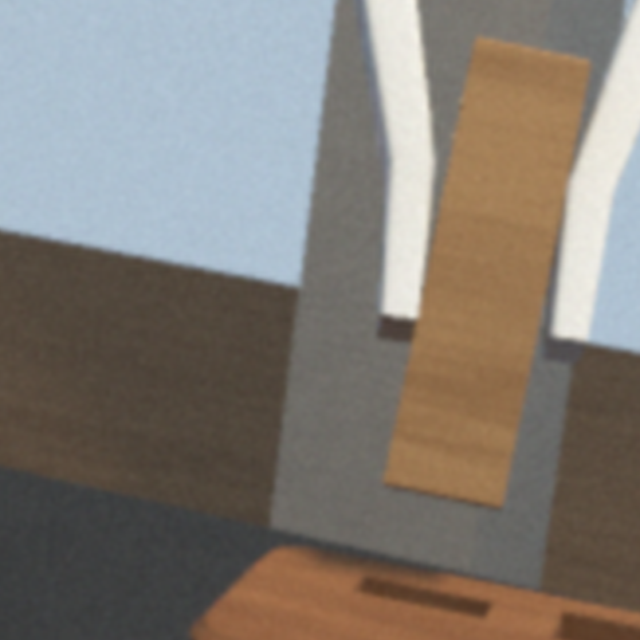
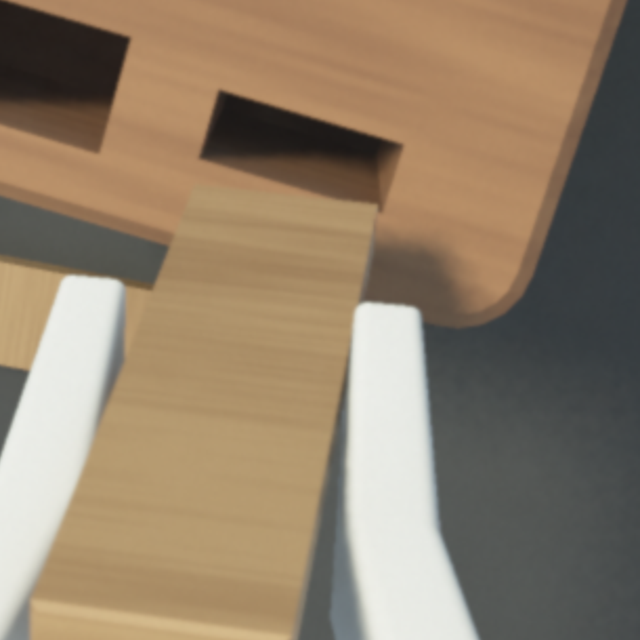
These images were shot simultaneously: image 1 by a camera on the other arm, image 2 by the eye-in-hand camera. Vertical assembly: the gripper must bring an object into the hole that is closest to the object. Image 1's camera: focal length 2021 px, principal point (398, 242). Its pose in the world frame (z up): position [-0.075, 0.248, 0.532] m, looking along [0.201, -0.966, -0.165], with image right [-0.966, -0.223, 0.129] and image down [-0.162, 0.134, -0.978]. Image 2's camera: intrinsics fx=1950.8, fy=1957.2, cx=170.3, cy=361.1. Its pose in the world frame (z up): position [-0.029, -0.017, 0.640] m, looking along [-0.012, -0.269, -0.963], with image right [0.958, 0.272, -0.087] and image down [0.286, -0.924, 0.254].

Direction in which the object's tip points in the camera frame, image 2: [0.18, -0.49, 0.85]
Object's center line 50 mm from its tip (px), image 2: (207, 481)
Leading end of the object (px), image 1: (441, 497)
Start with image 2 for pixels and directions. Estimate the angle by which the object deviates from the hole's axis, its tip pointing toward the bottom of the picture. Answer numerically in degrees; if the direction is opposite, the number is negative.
-15
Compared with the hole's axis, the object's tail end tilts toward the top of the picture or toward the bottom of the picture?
Down
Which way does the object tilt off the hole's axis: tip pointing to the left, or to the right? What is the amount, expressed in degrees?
Right, 5°
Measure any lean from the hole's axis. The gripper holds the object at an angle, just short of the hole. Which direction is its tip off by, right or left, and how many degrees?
Right, 5 degrees
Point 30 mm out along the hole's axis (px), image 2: (293, 199)
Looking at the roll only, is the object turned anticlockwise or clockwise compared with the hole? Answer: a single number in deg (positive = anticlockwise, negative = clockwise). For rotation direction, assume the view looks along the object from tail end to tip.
12
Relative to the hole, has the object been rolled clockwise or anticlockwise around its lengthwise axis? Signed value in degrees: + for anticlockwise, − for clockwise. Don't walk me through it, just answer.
12
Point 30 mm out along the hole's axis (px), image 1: (448, 411)
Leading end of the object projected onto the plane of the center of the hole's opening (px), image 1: (428, 588)
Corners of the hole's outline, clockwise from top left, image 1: (363, 576), (493, 602), (484, 618), (350, 591)
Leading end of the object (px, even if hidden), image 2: (284, 216)
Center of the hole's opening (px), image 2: (300, 151)
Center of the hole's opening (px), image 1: (422, 597)
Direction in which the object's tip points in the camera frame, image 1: [-0.20, 0.97, -0.10]
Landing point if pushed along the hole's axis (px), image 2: (288, 192)
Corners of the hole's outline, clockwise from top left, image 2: (218, 88), (404, 144), (382, 213), (198, 158)
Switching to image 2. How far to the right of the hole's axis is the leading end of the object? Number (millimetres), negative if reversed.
-1.3
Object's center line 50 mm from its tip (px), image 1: (504, 188)
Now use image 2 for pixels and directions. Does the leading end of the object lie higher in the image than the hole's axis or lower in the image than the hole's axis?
Lower
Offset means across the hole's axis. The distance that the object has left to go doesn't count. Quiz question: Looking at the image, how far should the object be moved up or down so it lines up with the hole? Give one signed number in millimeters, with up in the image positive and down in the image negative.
+4.5 mm
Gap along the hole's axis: 14.9 mm
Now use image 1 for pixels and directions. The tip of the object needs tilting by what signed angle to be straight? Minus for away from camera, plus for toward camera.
-16°
